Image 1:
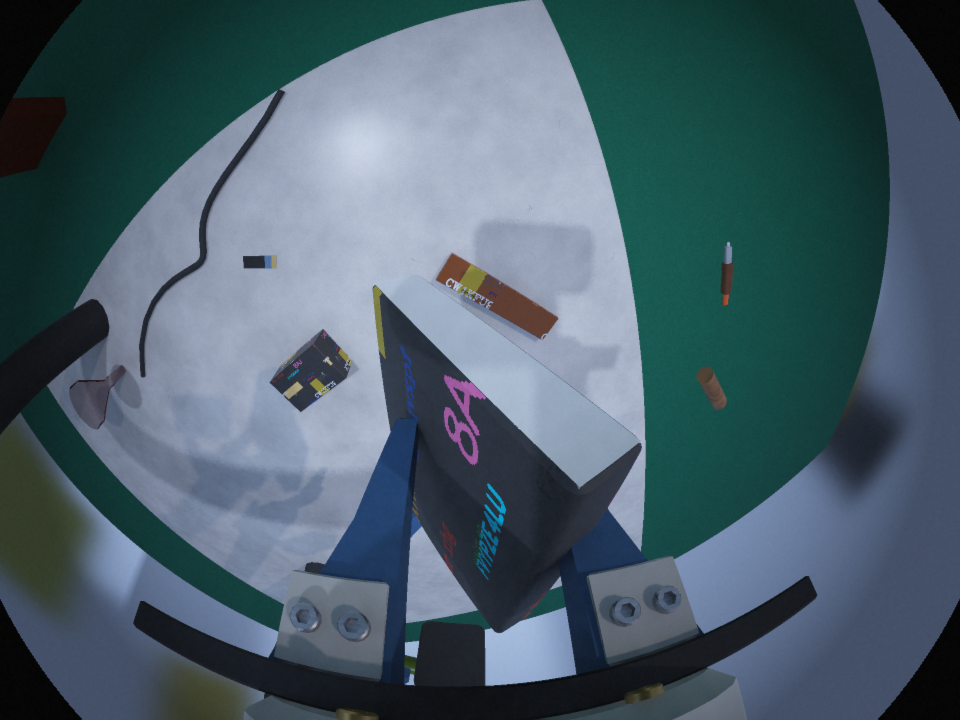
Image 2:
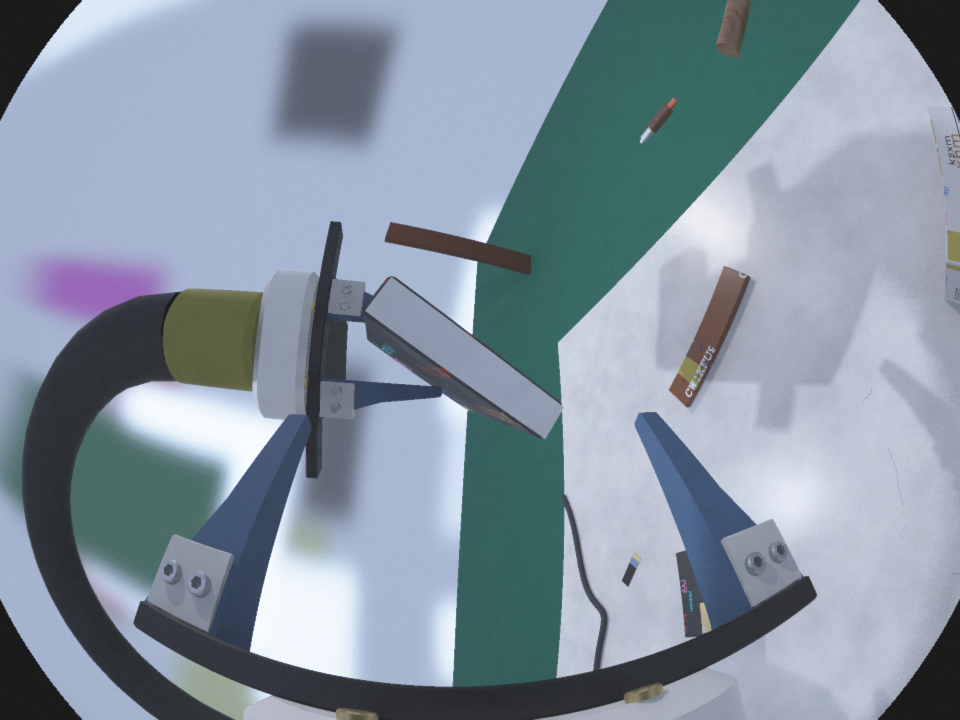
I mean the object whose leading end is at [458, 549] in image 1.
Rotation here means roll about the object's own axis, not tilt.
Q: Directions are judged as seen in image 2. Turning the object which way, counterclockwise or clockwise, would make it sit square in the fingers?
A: counterclockwise
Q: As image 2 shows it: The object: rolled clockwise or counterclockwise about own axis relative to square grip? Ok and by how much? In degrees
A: clockwise, 31 degrees
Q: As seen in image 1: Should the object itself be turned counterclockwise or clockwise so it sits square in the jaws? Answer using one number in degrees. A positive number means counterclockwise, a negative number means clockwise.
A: -31
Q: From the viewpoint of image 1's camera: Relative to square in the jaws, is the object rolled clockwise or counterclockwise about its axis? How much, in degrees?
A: counterclockwise, 31 degrees
